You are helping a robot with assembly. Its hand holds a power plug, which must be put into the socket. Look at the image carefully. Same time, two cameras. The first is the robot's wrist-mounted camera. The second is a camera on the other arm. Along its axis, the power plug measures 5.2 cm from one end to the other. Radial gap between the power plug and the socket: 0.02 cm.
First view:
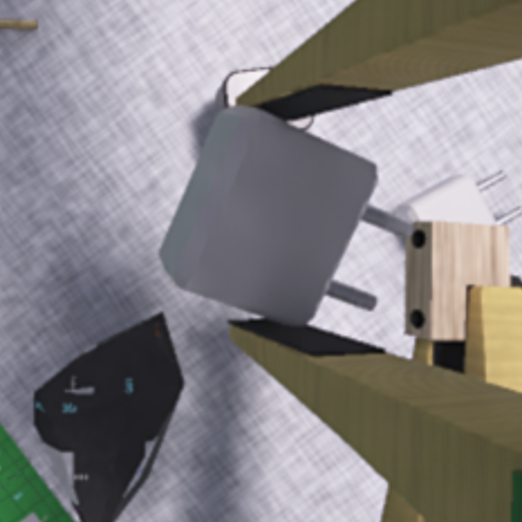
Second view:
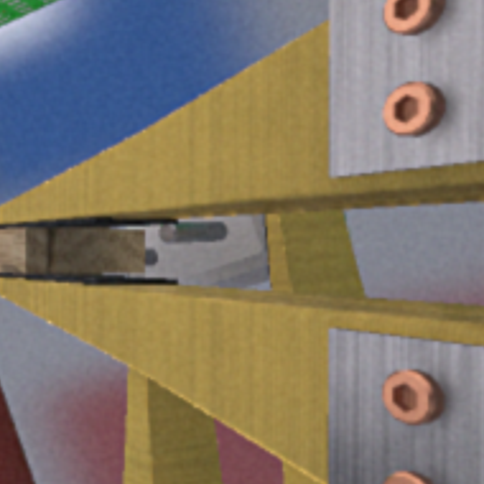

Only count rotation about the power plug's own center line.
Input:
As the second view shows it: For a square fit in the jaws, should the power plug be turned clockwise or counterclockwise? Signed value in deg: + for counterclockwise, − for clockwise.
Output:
-14
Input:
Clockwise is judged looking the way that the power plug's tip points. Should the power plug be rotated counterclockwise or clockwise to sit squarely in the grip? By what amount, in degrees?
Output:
Counterclockwise, 14 degrees
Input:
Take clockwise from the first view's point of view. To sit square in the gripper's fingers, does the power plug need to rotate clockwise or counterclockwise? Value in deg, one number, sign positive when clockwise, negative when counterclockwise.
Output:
-14
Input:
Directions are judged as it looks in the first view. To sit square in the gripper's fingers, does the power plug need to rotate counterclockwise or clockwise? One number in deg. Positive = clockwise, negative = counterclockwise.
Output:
-14
